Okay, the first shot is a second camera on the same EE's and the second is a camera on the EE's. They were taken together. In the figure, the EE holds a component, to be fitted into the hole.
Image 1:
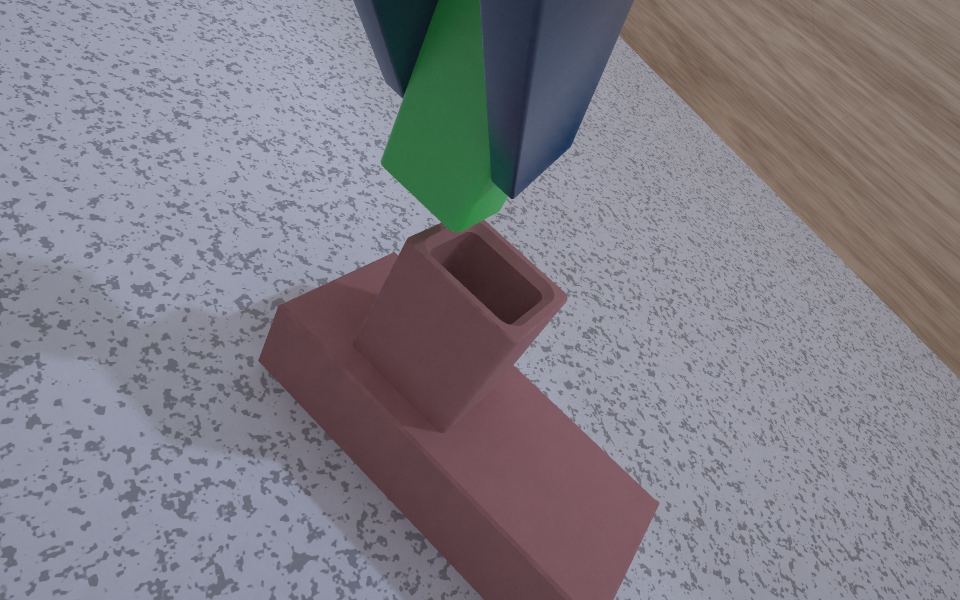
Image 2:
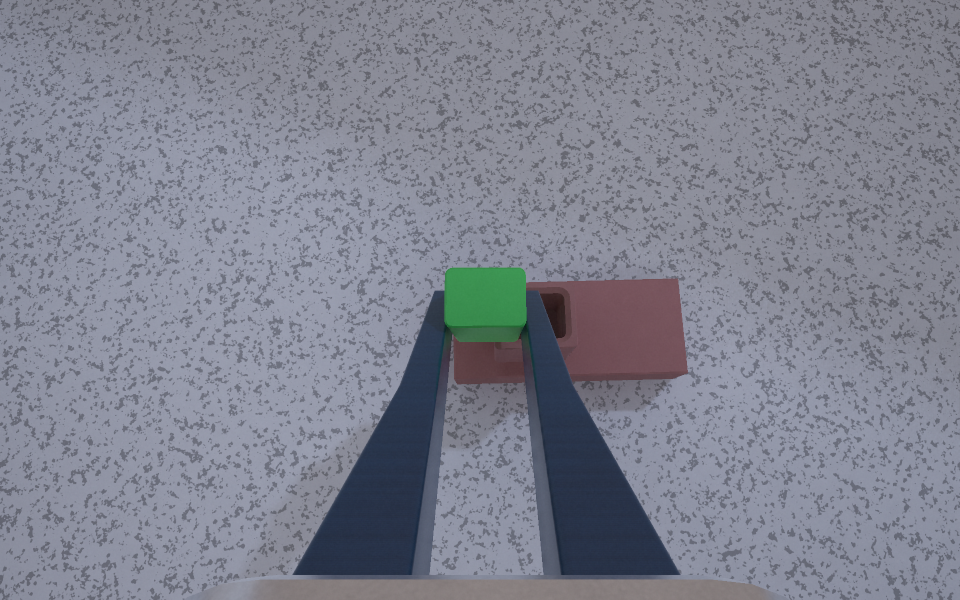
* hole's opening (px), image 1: (492, 269)
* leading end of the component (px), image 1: (441, 187)
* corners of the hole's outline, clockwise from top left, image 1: (429, 245), (475, 223), (550, 291), (511, 322)
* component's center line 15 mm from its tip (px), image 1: (468, 130)
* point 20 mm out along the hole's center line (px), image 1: (538, 201)
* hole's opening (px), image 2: (535, 314)
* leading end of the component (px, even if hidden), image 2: (487, 318)
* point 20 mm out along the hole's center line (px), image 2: (538, 302)
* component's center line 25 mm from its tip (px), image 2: (486, 310)
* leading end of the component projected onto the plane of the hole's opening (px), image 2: (487, 323)
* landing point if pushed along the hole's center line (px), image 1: (424, 218)

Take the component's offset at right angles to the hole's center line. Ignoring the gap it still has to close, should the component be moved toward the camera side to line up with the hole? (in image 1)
Yes

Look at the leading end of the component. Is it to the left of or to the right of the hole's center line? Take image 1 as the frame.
left

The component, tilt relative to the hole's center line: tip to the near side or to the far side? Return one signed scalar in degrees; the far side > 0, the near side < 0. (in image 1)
5

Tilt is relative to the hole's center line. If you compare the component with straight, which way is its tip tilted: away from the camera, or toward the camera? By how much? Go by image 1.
Away from the camera, 5 degrees

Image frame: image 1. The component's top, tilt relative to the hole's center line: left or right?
left

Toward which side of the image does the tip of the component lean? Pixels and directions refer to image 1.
Right
